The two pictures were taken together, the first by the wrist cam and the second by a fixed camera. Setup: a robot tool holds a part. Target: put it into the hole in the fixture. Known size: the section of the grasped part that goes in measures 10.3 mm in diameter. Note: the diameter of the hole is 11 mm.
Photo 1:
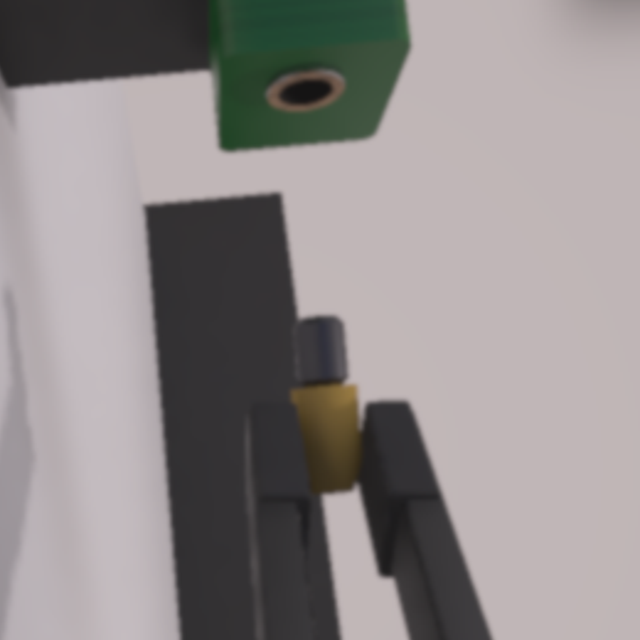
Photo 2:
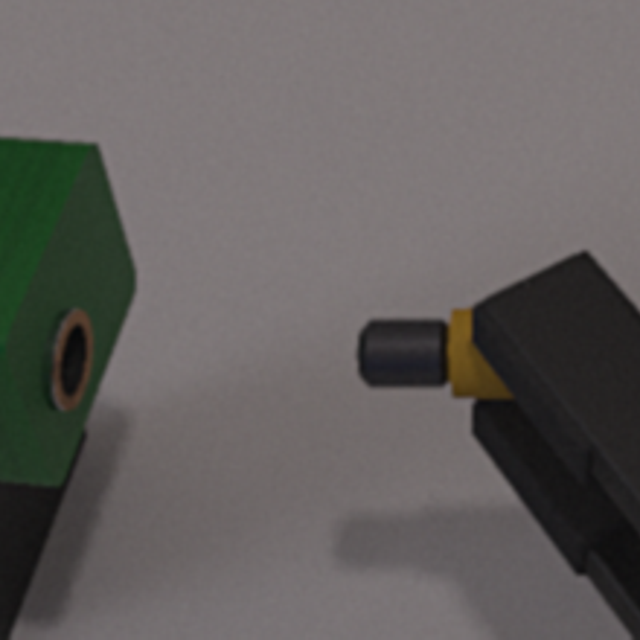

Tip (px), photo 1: [317, 317]
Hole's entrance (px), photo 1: [305, 92]
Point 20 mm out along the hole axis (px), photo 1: [316, 191]
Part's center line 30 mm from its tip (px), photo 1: [330, 467]
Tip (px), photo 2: [360, 353]
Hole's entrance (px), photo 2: [73, 360]
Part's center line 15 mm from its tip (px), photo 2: [460, 352]
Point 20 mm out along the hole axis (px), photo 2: [200, 371]
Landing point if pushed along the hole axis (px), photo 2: [90, 330]
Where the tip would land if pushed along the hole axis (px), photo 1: [295, 109]

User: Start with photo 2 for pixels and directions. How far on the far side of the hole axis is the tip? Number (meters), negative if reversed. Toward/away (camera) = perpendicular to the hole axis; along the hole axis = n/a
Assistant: 0.005

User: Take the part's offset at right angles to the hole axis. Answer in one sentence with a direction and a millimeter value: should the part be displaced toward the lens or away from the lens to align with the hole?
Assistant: It should be displaced 5 mm toward the lens.

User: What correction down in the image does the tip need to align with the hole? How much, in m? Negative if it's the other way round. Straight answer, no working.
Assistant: 0.005

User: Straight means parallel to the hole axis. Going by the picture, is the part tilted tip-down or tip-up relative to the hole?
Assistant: tip-down

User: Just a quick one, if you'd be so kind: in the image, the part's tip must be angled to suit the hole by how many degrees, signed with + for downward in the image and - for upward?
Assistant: -5°

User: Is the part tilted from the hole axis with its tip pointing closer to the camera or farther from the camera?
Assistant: Closer

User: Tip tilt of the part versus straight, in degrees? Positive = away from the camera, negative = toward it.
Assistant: -4°

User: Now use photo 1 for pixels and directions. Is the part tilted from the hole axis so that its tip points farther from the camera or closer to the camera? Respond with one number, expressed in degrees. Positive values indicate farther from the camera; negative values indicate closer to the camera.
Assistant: -7
